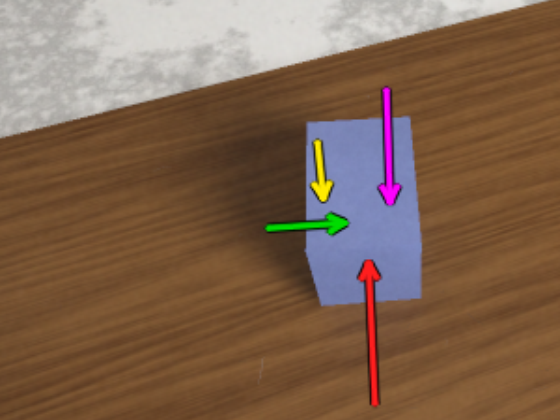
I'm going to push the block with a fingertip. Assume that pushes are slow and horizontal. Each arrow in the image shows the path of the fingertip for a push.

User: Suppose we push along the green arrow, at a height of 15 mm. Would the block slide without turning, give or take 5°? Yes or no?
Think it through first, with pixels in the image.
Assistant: The push goes from (268, 228) to (344, 222).
In the image, it goes mostly right.
The center of mass is at (365, 212). Projected to the push's height, it's at (366, 221).
The push's line passes through the center of mass.
Pushing right, through the center of mass, slides it with almost no turn.
Answer: Yes
